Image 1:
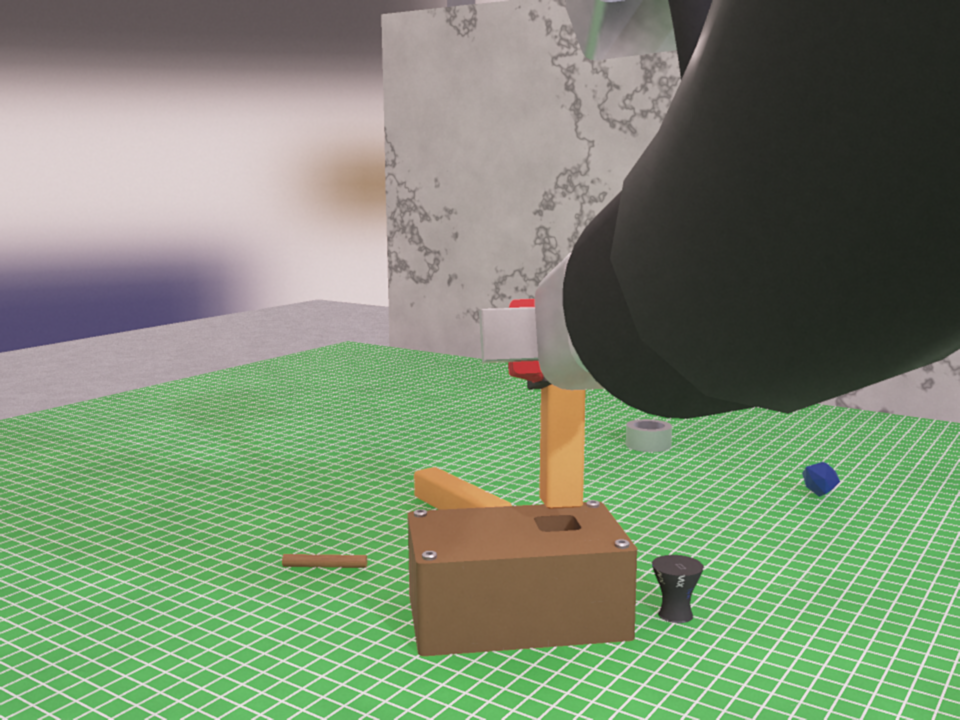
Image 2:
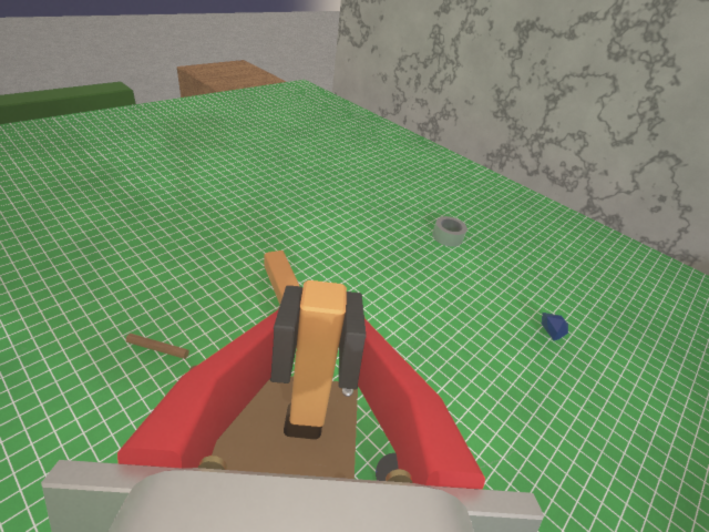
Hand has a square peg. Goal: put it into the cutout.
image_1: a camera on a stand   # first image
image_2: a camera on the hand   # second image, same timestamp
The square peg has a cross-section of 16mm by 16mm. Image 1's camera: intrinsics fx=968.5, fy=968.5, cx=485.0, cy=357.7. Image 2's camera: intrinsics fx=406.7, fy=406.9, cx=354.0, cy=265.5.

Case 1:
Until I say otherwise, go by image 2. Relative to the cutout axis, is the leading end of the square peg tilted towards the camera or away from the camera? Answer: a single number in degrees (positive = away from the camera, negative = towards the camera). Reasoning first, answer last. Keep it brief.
Leading end at [308, 410]
50 mm back along its center line: [317, 341]
If it were straight, that would be at [315, 344]
The difference has a component of 3.7 px away from the camera
At about 2.0 px/mm, that's 3.7 / 2.0 = 1.8 mm
Its top leans asin(1.8 / 50) = 2° that way, so its leading end points towards the camera
Answer: -2
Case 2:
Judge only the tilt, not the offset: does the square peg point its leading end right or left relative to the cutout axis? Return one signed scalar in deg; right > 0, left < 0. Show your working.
Leading end at [308, 410]
50 mm back along its center line: [317, 341]
If it were straight, that would be at [315, 344]
The difference has a component of 1.8 px right
At about 2.52 px/mm, that's 1.8 / 2.52 = 0.7 mm
Its top leans asin(0.7 / 50) = 1° that way, so its leading end points left
Answer: -1
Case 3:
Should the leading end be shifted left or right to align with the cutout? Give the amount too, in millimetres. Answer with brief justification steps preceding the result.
Leading end at [308, 410], cutout at [304, 420]
Gap along the axis ≈ 9.0 mm
Pushed straight in, it lands at [307, 420]
Its miss has a component of 2.9 px right
Scale that way ≈ 2.05 px/mm
Offset = 2.9 / 2.05 = 1.4 mm
Answer: Left, 1.4 mm
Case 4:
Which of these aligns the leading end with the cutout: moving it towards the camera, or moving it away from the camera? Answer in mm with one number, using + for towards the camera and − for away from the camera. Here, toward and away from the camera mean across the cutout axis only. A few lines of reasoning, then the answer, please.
Image 2: leading end at [308, 410], cutout at [304, 420]
Image 1: leading end at [560, 503], cutout at [557, 523]
Let g be the gap along the axis, d the offset away from image 2's camera, and s the offset to the right in image 2
s ≈ 1.4 mm
In image 2 it looks 4.2 mm out along the axis: 0.48 g + 0.88 d - 0.01 s = 4.2
In image 1 it looks 8.5 mm out along the axis: 0.93 g + 0.35 d + 0.09 s = 8.5
Solving: g = 9.1 mm, d = -0.2 mm
Answer: -0.2
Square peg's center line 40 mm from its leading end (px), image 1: [562, 411]
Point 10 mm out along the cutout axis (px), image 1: [557, 501]
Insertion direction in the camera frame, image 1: [0.00, 0.98, 0.20]
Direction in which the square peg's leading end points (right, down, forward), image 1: [0.00, 0.99, 0.16]
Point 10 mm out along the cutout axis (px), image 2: [305, 409]
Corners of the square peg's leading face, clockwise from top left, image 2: [295, 396], [323, 399], [321, 425], [291, 423]
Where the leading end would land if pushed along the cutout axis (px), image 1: [560, 523]
